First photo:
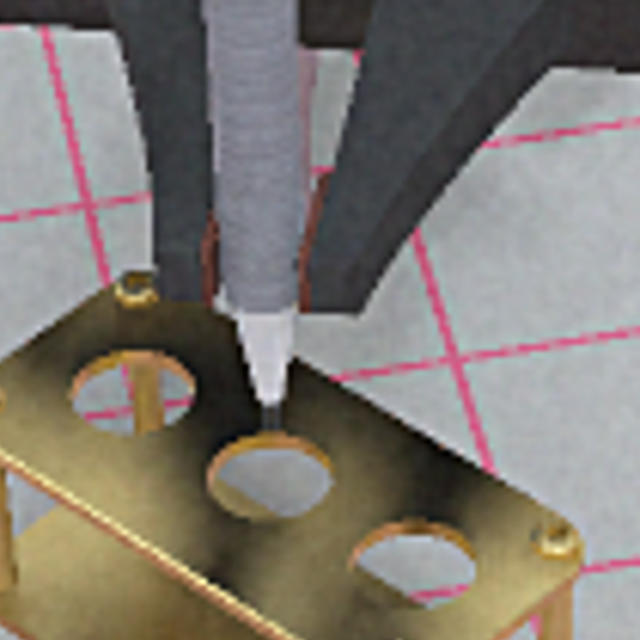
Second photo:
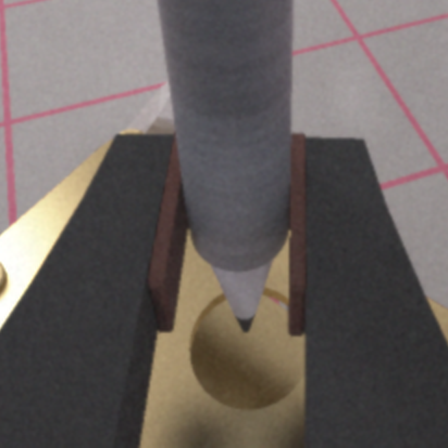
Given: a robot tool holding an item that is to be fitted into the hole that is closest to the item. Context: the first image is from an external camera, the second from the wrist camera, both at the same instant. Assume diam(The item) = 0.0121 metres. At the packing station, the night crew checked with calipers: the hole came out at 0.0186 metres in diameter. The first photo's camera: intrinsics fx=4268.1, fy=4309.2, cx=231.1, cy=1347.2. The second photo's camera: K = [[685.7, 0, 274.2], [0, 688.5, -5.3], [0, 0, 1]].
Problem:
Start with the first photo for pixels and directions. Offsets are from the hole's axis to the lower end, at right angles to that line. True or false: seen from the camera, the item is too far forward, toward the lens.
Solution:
False
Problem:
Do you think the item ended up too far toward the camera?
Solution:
No
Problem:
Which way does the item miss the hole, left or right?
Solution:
right
